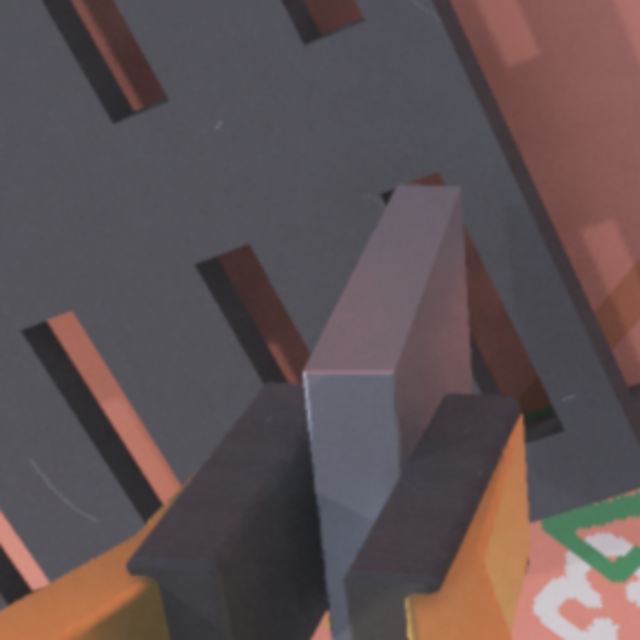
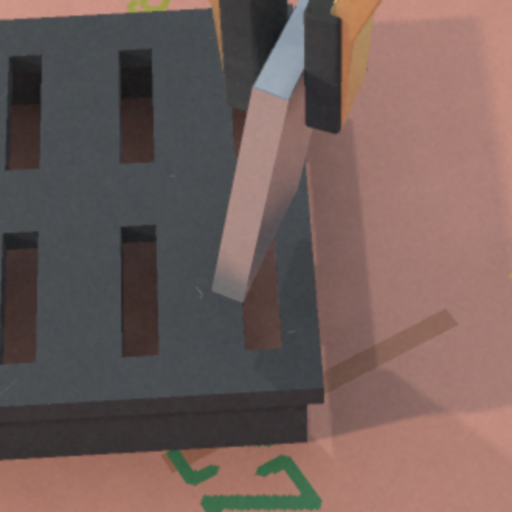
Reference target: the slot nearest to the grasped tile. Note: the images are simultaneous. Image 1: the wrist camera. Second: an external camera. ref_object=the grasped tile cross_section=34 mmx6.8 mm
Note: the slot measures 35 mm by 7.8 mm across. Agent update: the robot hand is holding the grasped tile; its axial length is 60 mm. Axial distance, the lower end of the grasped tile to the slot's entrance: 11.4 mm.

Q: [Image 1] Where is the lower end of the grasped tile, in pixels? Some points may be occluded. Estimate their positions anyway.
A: (439, 334)
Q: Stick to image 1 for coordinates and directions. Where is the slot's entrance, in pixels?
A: (475, 316)
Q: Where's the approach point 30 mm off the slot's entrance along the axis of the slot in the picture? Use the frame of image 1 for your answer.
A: (407, 423)
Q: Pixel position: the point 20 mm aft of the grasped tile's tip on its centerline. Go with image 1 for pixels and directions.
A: (419, 396)
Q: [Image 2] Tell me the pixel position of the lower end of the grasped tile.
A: (255, 238)
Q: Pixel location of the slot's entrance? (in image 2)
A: (259, 282)
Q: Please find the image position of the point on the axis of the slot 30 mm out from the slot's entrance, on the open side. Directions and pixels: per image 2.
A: (254, 190)
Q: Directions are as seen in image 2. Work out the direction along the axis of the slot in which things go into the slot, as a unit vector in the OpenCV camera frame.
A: [0.02, 0.52, 0.85]
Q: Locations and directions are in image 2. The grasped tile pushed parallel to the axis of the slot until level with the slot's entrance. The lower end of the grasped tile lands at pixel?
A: (257, 272)
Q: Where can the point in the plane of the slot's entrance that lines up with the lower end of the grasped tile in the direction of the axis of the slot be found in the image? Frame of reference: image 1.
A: (463, 297)
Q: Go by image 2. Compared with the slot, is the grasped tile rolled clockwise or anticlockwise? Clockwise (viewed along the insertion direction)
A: Clockwise
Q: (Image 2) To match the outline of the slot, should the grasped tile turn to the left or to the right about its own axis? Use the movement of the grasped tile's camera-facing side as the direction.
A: Right
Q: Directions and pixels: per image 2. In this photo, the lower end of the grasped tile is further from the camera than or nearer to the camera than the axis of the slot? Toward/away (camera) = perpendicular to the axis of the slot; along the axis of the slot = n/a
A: Further
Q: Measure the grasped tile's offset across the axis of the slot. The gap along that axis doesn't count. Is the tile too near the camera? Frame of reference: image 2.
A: No
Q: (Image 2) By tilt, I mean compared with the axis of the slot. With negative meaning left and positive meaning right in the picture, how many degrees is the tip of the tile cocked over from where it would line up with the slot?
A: -10°
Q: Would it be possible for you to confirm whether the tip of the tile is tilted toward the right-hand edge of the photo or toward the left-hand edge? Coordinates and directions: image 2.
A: It is tilted toward the left-hand edge.
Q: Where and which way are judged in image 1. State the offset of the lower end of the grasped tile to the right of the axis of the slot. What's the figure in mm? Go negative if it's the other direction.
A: -1
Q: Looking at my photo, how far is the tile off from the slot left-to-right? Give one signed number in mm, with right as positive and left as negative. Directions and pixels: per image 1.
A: -1 mm
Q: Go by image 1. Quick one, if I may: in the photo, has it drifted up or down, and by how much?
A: Up, 2 mm
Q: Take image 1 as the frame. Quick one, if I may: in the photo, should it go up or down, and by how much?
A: Down, 2 mm
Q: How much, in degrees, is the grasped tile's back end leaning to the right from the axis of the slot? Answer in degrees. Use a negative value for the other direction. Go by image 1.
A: 9
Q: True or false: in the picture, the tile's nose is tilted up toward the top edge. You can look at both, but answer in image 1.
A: False
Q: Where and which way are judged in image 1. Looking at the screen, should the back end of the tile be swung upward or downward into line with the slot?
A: downward
